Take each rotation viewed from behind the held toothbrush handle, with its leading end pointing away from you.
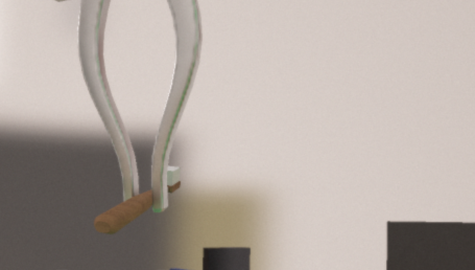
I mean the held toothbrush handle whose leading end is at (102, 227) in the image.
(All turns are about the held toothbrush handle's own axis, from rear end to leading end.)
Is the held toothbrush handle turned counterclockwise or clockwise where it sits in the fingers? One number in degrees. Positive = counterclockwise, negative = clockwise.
+8.9
